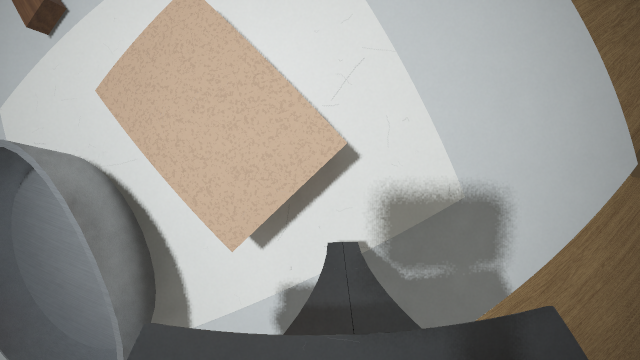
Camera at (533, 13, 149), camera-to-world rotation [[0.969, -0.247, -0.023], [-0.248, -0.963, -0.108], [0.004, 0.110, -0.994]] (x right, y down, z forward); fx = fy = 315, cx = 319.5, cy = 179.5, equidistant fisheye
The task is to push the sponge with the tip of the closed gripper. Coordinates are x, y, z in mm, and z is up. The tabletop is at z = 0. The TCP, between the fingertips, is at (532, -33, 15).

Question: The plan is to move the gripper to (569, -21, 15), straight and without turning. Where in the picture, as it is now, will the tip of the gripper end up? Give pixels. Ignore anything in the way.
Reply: (415, 200)

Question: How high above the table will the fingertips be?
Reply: 15 mm

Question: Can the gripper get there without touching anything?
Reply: Yes.

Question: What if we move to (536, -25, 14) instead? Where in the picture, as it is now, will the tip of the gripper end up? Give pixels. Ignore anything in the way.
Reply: (347, 228)

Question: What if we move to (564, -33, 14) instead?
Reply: (409, 227)
